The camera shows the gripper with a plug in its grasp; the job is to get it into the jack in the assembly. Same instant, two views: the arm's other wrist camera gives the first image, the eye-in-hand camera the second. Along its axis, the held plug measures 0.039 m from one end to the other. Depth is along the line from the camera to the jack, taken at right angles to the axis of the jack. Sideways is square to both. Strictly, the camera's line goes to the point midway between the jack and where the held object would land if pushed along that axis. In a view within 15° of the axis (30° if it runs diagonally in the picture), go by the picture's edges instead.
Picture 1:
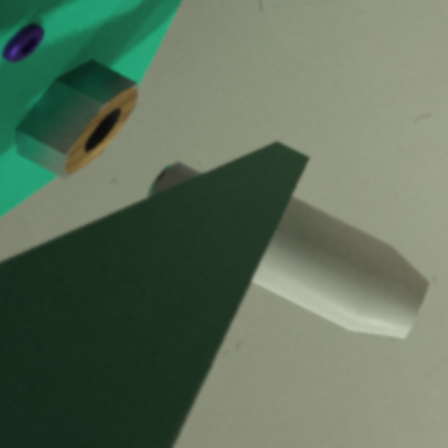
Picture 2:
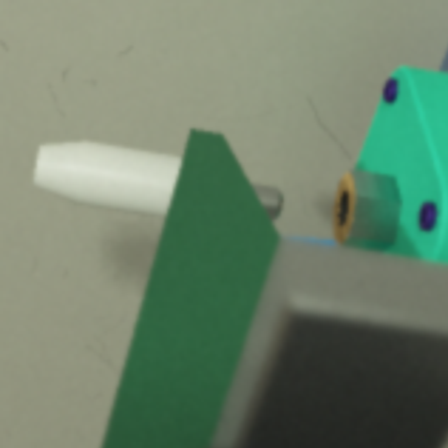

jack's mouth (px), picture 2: (343, 208)
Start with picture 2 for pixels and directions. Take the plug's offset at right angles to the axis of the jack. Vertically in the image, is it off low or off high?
Low
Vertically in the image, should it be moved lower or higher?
Higher
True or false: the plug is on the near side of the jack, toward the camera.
True
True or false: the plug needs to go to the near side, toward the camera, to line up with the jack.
False
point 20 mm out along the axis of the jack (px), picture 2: (222, 190)
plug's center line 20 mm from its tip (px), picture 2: (156, 185)
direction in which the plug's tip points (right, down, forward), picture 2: [0.99, 0.17, 0.05]
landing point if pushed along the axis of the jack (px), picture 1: (87, 142)
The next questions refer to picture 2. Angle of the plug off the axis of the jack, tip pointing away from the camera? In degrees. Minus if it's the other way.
-1
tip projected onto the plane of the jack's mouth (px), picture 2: (346, 215)
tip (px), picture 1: (158, 180)
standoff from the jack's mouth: 10.9 mm
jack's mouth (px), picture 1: (103, 129)
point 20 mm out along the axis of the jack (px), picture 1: (230, 195)
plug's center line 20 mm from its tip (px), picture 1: (291, 246)
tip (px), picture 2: (279, 205)
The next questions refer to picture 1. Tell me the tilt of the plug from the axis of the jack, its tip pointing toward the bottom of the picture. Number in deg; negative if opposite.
1
